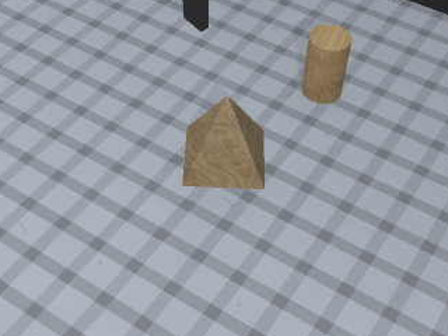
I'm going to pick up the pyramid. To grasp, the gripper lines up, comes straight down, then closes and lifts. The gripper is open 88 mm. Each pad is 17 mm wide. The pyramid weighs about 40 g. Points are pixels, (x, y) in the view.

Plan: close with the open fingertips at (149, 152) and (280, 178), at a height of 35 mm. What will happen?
The fingers miss it, and close on air.
